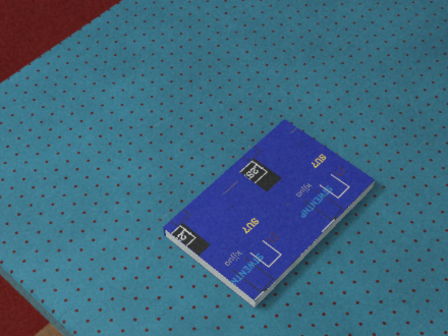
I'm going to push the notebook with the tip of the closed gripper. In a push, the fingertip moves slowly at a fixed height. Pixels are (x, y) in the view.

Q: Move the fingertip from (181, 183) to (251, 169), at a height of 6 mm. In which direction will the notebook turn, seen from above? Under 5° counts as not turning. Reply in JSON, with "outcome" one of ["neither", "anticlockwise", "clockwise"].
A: {"outcome": "clockwise"}
